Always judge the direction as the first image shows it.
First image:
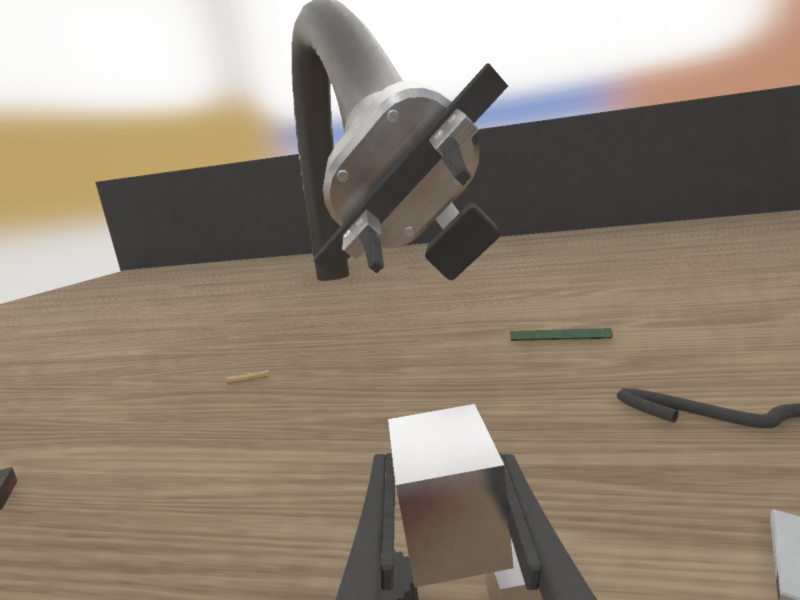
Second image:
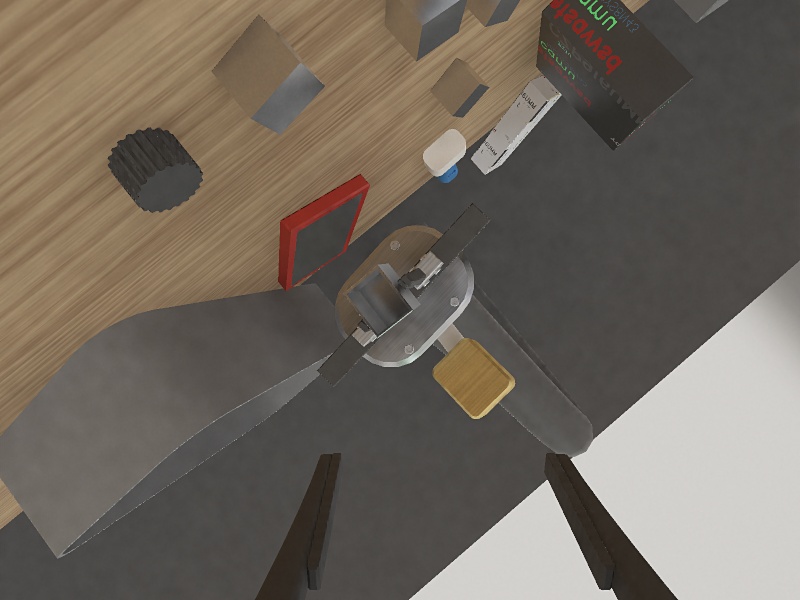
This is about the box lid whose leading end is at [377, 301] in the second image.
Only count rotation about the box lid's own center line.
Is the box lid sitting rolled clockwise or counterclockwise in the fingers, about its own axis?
counterclockwise
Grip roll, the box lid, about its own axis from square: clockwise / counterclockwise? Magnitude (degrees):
9 degrees counterclockwise
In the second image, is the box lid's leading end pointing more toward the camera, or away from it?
toward
